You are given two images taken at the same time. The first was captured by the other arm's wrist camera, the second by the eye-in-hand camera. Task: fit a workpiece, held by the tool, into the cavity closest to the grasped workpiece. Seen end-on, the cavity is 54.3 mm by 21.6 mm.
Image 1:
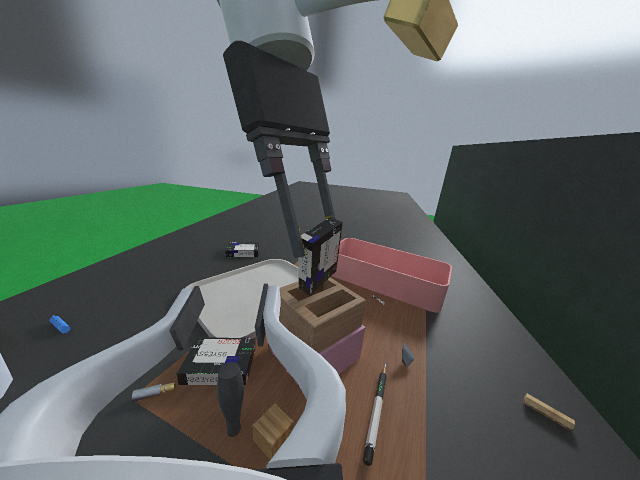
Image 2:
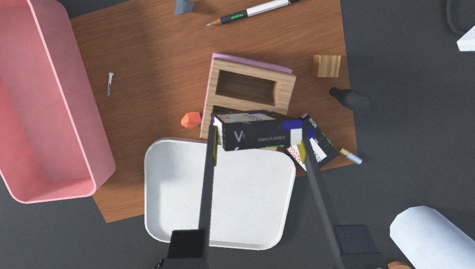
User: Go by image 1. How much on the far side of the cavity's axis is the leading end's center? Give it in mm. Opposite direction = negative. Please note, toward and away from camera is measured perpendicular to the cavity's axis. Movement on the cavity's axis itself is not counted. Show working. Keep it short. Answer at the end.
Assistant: Image 1: leading end at x=318, y=279, cavity at x=312, y=288
Image 2: leading end at x=239, y=120, cavity at x=240, y=122
Let g be the gap along the axis, d the offset away from image 1's camera, and s the offset to the right in image 1
s ≈ 5.5 mm
In image 1 it looks 9.8 mm out along the axis: 0.84 g + 0.54 d - 0.01 s = 9.8
In image 2 it looks -1.1 mm across the axis (right is positive): -0.86 d - 0.51 s = -1.1
Solving: g = 13.0 mm, d = -2.0 mm
=> -2.0

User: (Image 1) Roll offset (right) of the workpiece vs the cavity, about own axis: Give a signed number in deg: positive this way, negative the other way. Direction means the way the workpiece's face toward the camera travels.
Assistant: 13

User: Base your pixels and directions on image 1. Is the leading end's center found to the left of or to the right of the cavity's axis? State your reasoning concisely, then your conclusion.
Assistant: Leading end at x=318, y=279, cavity at x=312, y=288
Gap along the axis ≈ 12.8 mm
Pushed straight in, it lands at x=317, y=289
Its miss has a component of 4.9 px right
Scale that way ≈ 0.89 px/mm
Offset = 4.9 / 0.89 = 5.5 mm
=> right

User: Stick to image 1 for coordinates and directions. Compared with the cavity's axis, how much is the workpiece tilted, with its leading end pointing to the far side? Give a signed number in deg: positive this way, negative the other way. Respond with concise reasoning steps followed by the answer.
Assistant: If it were straight, the workpiece would be seen about 60° from end-on
It's seen about 45° from end-on
Its tail end leans 60 - 45 = 15° to the near side, so its leading end points to the far side
=> 15
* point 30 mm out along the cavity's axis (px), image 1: x=314, y=264
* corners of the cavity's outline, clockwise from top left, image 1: x=287, y=291, x=324, y=277, x=336, y=285, x=298, y=301
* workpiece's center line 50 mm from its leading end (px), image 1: x=321, y=242
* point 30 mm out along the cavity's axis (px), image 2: x=242, y=132
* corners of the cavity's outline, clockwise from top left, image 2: x=213, y=104, x=273, y=116, x=267, y=138, x=209, y=127
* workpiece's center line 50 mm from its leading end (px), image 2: x=256, y=130
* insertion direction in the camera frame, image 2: [-0.01, -0.33, 0.94]
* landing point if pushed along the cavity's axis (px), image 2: x=239, y=116

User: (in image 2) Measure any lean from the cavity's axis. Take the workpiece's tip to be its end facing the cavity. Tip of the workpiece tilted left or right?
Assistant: Left

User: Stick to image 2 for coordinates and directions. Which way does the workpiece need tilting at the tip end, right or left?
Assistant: Right

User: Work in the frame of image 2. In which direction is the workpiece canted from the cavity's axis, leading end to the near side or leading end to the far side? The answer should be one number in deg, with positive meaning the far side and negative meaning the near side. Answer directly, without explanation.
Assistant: 7
